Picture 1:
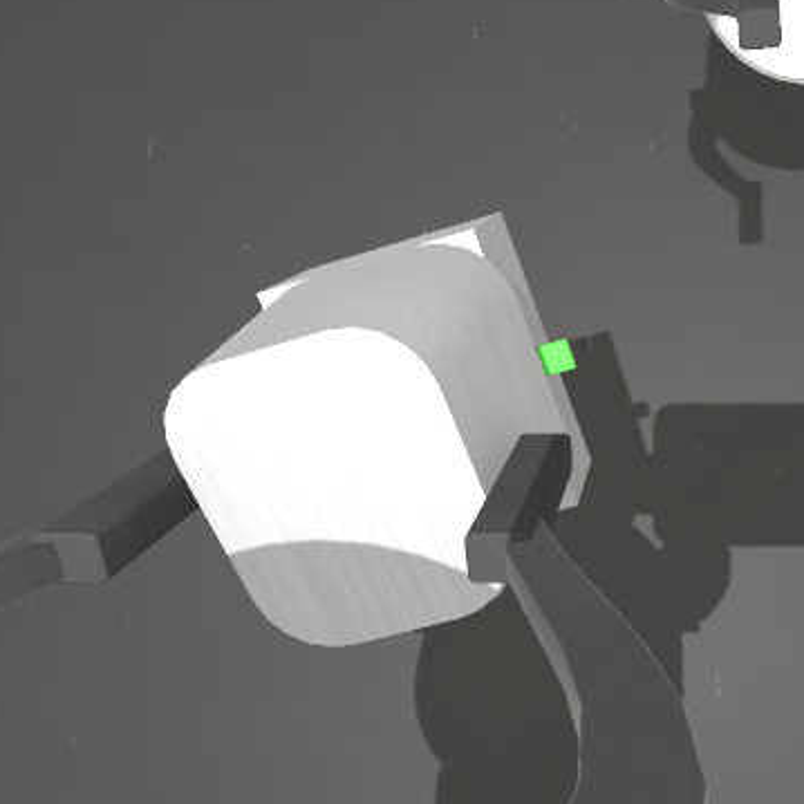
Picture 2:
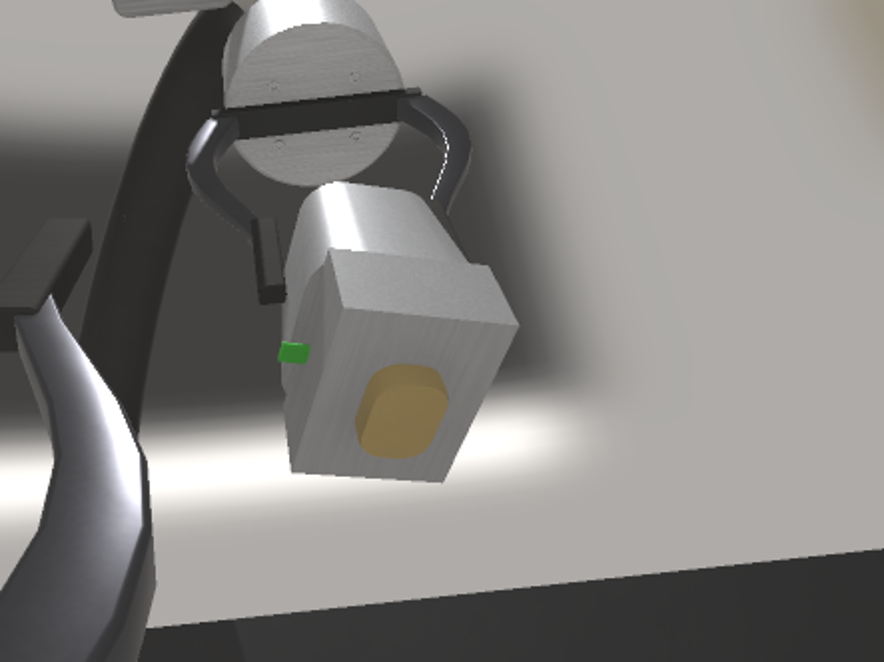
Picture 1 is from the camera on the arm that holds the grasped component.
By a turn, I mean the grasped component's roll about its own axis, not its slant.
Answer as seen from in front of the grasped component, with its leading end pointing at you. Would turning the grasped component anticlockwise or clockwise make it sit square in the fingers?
anticlockwise
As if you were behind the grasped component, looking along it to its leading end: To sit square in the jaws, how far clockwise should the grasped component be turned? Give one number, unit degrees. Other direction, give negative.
16
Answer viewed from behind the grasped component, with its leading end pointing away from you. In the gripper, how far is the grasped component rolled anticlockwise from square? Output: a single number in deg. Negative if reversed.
16
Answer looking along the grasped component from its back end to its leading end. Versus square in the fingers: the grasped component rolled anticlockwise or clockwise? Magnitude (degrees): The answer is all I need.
16° anticlockwise
